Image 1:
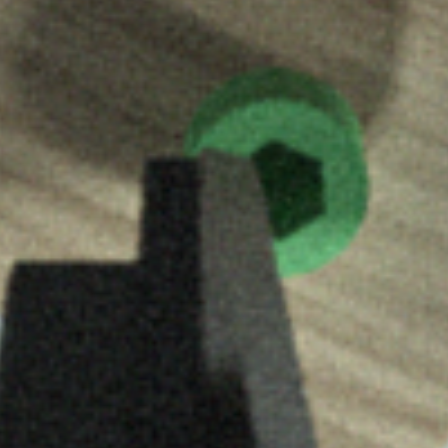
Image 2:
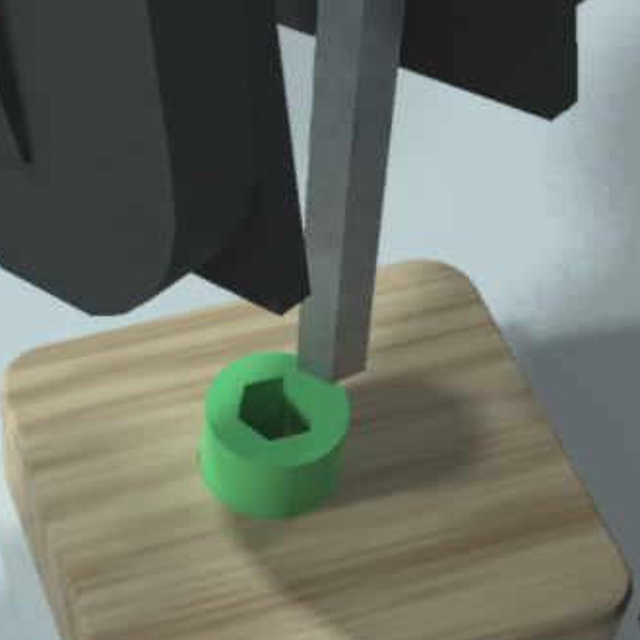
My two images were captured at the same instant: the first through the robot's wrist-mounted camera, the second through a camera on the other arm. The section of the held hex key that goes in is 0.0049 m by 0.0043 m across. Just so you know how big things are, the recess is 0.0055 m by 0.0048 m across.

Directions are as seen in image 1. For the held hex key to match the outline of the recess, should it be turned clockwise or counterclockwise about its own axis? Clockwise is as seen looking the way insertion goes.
clockwise
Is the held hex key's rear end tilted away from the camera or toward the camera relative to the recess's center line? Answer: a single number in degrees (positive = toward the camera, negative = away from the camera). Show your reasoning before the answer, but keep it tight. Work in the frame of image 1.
If it were straight, the held hex key would be seen about 18° from end-on
It's seen about 20° from end-on
Its rear end leans 20 - 18 = 2° away from the camera, so its tip points toward the camera
=> -2
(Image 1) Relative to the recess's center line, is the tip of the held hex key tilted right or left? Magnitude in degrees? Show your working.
Tip at (216, 190)
20 mm back along its center line: (244, 347)
If it were straight, that would be at (219, 336)
The difference has a component of 24.3 px right
At about 23.52 px/mm, that's 24.3 / 23.52 = 1.0 mm
Its rear end leans asin(1.0 / 20) = 3° that way, so its tip points left
=> left, 3°
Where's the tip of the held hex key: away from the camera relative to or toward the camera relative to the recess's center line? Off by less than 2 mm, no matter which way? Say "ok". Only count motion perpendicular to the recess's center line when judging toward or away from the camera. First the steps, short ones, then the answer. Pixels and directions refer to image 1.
Image 1: tip at (216, 190), recess at (277, 190)
Image 2: tip at (330, 356), recess at (276, 408)
Let g be the gap along the axis, d the offset away from image 1's camera, and s the offset to the right in image 1
s ≈ -3.0 mm
In image 1 it looks -0.3 mm out along the axis: 0.31 g + 0.95 d + 0.03 s = -0.3
In image 2 it looks 3.7 mm out along the axis: 0.61 g + 0.46 d - 0.65 s = 3.7
Solving: g = 4.0 mm, d = -1.5 mm
=> ok
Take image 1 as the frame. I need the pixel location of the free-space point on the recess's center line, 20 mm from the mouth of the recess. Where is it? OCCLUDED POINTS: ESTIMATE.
(288, 331)
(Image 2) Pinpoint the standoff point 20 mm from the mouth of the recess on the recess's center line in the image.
(306, 192)
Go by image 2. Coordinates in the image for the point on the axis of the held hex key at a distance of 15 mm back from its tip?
(344, 194)
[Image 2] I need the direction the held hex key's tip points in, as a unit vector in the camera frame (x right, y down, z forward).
[0.05, 0.55, 0.83]
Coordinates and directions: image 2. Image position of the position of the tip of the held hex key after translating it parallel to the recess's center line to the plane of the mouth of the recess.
(324, 394)
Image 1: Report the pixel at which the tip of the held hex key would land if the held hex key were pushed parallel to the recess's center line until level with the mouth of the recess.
(215, 165)
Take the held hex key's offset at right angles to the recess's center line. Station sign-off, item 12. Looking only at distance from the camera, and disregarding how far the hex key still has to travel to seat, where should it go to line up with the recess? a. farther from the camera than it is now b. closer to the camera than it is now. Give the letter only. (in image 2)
b
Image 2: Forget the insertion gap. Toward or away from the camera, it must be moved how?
Toward the camera
